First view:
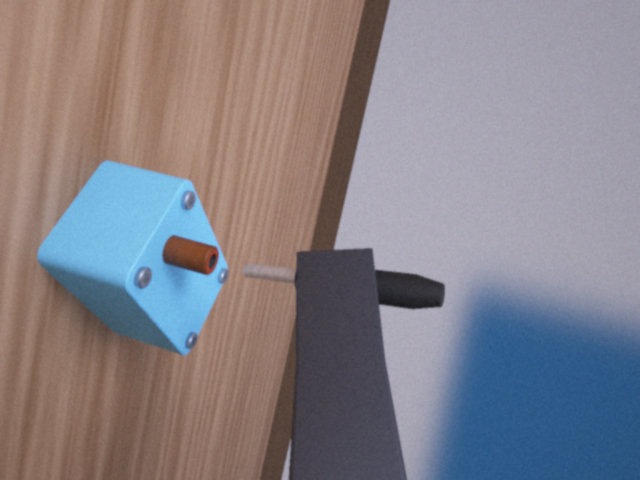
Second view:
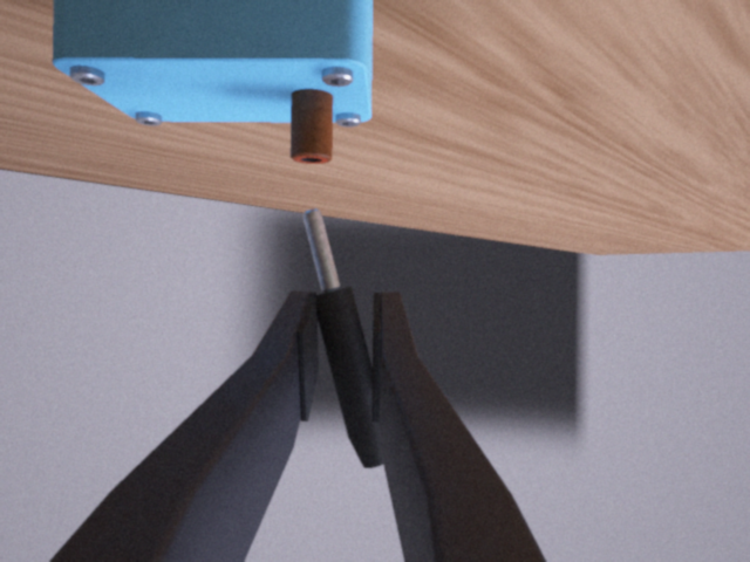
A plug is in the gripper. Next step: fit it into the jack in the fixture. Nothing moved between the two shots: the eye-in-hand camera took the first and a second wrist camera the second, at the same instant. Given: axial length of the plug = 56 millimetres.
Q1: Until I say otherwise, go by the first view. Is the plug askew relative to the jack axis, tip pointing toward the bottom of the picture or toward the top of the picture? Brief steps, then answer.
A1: Tip at [246, 270]
50 mm back along its center line: [417, 292]
If it were straight, that would be at [416, 317]
The difference has a component of 23.8 px toward the top of the picture
At about 3.88 px/mm, that's 23.8 / 3.88 = 6.1 mm
Its back end leans asin(6.1 / 50) = 7° that way, so its tip points toward the bottom of the picture
Answer: down

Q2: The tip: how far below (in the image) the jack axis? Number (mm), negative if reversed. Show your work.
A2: Tip at [246, 270], jack at [212, 261]
Gap along the axis ≈ 10.9 mm
Pushed straight in, it lands at [212, 260]
Its miss has a component of 0.3 px toward the top of the picture
Scale that way ≈ 3.41 px/mm
Offset = 0.3 / 3.41 = 0.1 mm
Answer: -0.1

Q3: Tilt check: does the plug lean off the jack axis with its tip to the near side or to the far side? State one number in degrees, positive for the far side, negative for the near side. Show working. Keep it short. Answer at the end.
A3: If it were straight, the plug would be seen about 71° from end-on
It's seen about 58° from end-on
Its back end leans 71 - 58 = 13° to the near side, so its tip points to the far side
Answer: 13
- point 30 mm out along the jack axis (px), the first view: [308, 287]
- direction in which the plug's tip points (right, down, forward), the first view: [-0.91, -0.08, 0.41]
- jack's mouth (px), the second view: [311, 159]
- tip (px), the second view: [310, 210]
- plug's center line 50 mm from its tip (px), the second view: [368, 434]
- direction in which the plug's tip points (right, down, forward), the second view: [-0.25, -0.97, 0.00]
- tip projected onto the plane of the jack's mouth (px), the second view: [311, 159]
